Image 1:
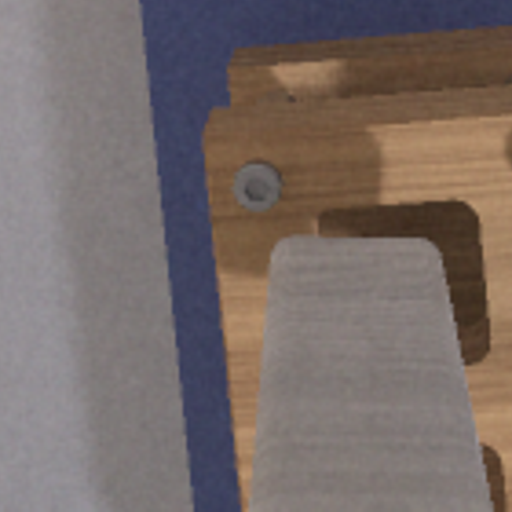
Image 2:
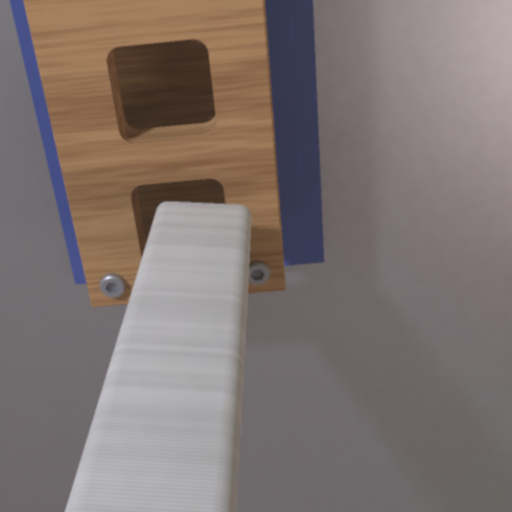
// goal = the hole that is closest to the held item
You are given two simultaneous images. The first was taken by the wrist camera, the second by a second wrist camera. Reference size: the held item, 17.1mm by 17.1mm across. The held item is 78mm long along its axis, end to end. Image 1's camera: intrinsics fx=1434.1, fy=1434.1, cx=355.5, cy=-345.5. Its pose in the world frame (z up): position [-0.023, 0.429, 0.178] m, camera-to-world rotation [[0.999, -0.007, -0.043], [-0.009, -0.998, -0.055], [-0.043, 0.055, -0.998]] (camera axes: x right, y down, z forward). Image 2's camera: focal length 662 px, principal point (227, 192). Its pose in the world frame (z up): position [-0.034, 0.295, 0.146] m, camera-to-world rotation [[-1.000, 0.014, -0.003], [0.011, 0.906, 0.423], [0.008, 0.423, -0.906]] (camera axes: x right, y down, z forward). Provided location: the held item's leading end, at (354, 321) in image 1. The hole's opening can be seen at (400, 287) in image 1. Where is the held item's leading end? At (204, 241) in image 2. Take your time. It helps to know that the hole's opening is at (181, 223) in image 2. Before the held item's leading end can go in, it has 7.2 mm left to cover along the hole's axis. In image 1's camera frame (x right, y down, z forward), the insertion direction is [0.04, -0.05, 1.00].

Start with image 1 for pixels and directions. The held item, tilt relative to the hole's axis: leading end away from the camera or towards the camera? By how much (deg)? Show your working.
If it were straight, the held item would be seen about 28° from end-on
It's seen about 24° from end-on
Its rear end leans 28 - 24 = 4° towards the camera, so its leading end points away from the camera
So: 4 degrees away
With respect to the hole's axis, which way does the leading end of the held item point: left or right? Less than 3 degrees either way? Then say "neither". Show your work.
Leading end at (354, 321)
20 mm back along its center line: (359, 426)
If it were straight, that would be at (344, 441)
The difference has a component of 14.8 px right
At about 11.63 px/mm, that's 14.8 / 11.63 = 1.3 mm
Its rear end leans asin(1.3 / 20) = 4° that way, so its leading end points left
So: left
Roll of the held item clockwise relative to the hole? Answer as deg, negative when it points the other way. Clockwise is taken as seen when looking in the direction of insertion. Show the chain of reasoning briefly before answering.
Across its leading end, its midline runs from (273, 320) to (434, 322)
Matched to the hole, that would run from (274, 329) to (434, 312)
So it's rolled about 7° clockwise
So: 7
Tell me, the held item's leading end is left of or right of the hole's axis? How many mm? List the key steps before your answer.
Leading end at (354, 321), hole at (400, 287)
Gap along the axis ≈ 7.2 mm
Pushed straight in, it lands at (357, 285)
Its miss has a component of 43.3 px left
Scale that way ≈ 9.54 px/mm
Offset = 43.3 / 9.54 = 4.5 mm
So: 4.5 mm left
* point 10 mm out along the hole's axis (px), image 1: (399, 337)
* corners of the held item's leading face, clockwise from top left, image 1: (275, 239), (436, 241), (432, 402), (271, 401)
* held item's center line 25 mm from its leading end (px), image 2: (189, 331)
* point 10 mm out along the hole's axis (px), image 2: (178, 249)
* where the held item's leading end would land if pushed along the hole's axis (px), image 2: (204, 223)
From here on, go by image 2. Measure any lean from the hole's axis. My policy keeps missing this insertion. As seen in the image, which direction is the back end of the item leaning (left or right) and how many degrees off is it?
Left, 3 degrees
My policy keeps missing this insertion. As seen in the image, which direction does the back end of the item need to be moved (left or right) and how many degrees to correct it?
Right, 3 degrees
